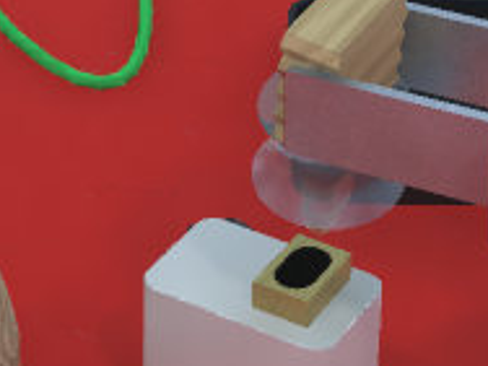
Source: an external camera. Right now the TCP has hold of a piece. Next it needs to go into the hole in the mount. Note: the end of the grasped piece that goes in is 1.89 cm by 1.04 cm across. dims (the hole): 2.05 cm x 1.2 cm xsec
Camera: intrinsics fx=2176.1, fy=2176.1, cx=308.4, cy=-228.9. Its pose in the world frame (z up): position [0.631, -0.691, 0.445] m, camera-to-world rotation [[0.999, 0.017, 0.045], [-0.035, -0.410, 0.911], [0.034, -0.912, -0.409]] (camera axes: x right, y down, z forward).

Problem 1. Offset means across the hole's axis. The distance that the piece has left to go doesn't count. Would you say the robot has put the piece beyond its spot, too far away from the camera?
No
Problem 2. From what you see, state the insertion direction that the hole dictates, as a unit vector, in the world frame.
[0.00, 0.00, -1.00]
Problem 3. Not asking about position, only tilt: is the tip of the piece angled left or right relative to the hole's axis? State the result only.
Left
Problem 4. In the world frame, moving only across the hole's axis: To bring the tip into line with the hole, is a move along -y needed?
No
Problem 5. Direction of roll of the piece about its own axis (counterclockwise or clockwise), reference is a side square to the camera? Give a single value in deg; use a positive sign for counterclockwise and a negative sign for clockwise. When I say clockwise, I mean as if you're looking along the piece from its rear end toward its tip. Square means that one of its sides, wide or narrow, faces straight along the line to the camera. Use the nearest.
-24.4
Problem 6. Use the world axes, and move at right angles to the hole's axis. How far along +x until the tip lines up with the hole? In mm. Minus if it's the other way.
-5.1
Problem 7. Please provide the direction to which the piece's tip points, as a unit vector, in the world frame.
[-0.04, 0.13, -0.99]
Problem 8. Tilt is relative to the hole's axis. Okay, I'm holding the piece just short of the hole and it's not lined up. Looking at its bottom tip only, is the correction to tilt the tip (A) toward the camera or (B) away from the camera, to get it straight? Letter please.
A
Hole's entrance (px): (302, 267)
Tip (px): (323, 221)
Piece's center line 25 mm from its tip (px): (331, 154)
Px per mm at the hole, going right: 3.5
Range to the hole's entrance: 64.3 cm
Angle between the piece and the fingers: 79.9 degrees
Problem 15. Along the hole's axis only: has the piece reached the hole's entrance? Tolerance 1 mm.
No
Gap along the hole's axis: 18.8 mm
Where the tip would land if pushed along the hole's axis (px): (320, 275)
